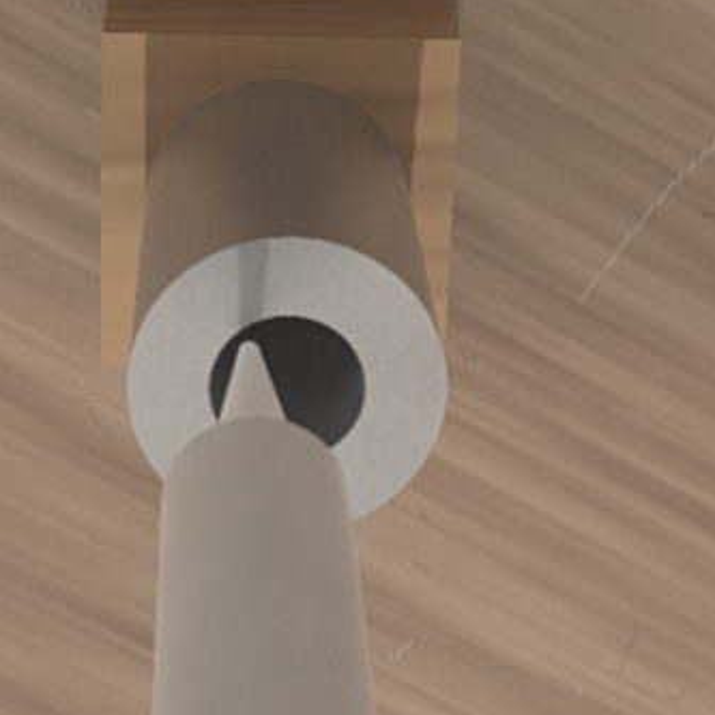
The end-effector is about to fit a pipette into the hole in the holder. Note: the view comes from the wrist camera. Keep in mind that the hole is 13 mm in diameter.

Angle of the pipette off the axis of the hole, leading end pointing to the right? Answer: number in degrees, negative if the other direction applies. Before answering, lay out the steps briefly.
Leading end at x=249, y=350
50 mm back along its center line: x=261, y=642
If it were straight, that would be at x=255, y=640
The difference has a component of 5.8 px to the right
At about 15.76 px/mm, that's 5.8 / 15.76 = 0.4 mm
Its rear end leans asin(0.4 / 50) = 0° that way
=> 0

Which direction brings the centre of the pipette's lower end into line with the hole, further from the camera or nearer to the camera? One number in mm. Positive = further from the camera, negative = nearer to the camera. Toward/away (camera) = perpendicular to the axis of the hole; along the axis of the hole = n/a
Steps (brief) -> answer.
Leading end at x=249, y=350, hole at x=287, y=388
Gap along the axis ≈ 0.2 mm
Pushed straight in, it lands at x=249, y=350
Its miss has a component of 40.3 px nearer to the camera
Scale that way ≈ 11.3 px/mm
Offset = 40.3 / 11.3 = 3.6 mm
=> 3.6

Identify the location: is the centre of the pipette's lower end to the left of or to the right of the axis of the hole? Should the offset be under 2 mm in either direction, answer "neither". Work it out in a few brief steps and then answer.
Leading end at x=249, y=350, hole at x=287, y=388
Gap along the axis ≈ 0.2 mm
Pushed straight in, it lands at x=249, y=350
Its miss has a component of 36.4 px to the left
Scale that way ≈ 12.18 px/mm
Offset = 36.4 / 12.18 = 3.0 mm
=> left

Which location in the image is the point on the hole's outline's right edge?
x=365, y=385

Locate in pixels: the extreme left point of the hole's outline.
x=208, y=391

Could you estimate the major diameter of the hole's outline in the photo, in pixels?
157 px

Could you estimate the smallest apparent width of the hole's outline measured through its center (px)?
144 px

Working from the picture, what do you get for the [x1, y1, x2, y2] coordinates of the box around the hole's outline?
[209, 315, 365, 460]

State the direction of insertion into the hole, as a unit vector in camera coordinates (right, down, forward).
[0.00, -0.33, 0.94]

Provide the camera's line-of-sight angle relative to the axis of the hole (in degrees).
22 degrees

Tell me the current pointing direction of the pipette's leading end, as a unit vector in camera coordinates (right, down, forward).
[-0.01, -0.34, 0.94]

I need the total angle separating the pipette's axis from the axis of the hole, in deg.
0 degrees
